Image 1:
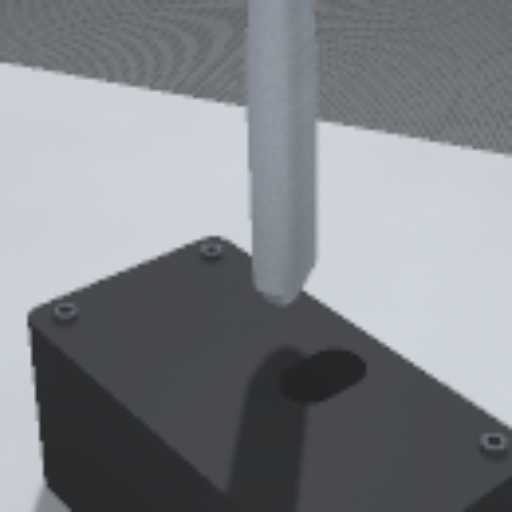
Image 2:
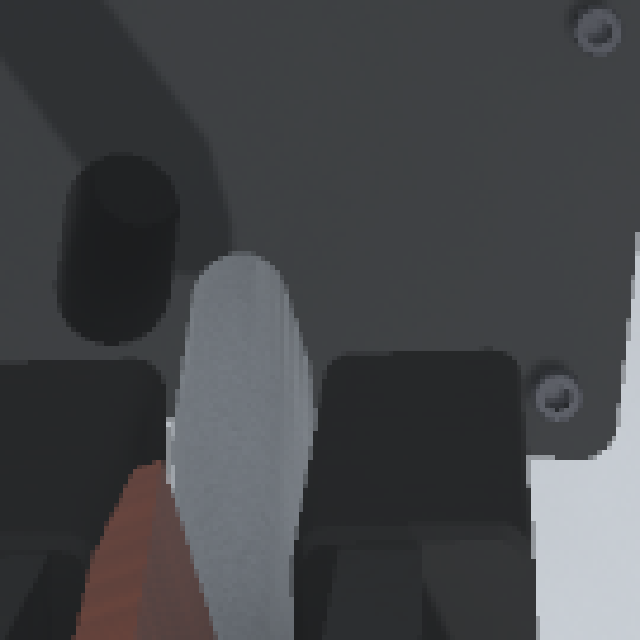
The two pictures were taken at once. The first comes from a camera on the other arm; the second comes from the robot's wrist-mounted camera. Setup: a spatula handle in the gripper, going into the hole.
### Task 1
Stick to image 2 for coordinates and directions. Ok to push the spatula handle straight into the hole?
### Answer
No. Swing the spatula handle's rear end 4° away from the camera, pivoting on its leading end. Turn it 24° clockwise, as seen from its rear end. Move the spatula handle 12.0 mm left and 1.8 mm toward the camera. Then slide it straight in.
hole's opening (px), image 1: [322, 375]
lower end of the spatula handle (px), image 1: [286, 289]
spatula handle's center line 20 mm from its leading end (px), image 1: [284, 183]
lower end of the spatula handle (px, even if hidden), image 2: [252, 328]
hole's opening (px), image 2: [117, 249]
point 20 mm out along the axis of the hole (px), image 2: [96, 329]
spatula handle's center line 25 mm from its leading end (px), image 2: [248, 424]
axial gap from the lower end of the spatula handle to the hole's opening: 8.9 mm
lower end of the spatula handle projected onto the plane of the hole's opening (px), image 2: [254, 292]
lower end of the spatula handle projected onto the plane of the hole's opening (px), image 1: [283, 334]

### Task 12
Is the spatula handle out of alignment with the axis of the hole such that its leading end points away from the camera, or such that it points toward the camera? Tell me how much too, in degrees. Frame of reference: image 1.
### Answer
3° away

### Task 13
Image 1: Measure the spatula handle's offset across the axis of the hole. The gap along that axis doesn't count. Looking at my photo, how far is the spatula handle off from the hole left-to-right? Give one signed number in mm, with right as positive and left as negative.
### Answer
-6.6 mm

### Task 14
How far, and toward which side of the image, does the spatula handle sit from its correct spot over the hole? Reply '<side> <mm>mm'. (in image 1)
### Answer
left 6.6mm

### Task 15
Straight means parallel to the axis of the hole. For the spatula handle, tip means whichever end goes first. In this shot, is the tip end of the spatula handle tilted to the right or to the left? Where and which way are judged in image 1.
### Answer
It's tilted to the right.

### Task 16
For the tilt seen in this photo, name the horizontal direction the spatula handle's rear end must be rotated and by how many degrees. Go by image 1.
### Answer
Right, 3°
